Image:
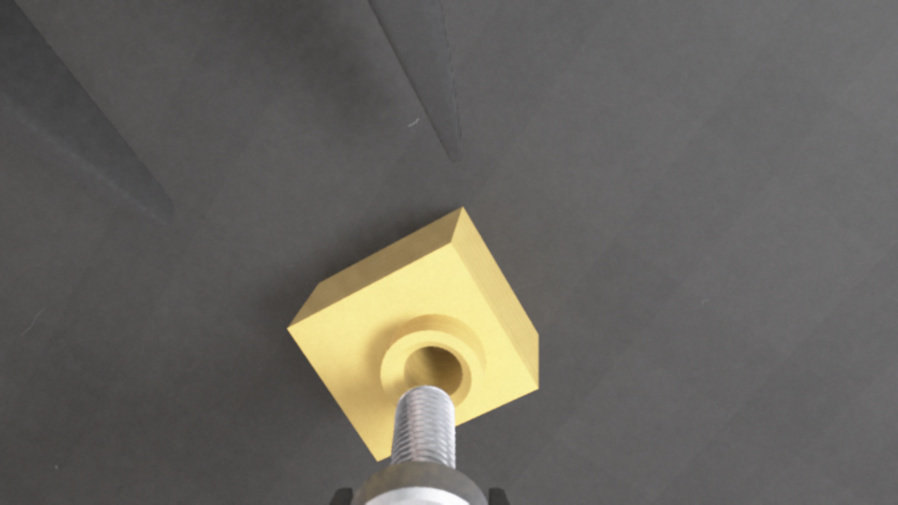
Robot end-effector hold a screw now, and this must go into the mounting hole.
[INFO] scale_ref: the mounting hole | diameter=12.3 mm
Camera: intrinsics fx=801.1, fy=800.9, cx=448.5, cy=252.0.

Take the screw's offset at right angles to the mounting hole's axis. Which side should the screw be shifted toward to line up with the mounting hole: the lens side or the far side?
the lens side
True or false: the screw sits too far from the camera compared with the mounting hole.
True
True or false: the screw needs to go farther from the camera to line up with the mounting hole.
False
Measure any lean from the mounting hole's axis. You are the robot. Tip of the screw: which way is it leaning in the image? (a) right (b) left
b
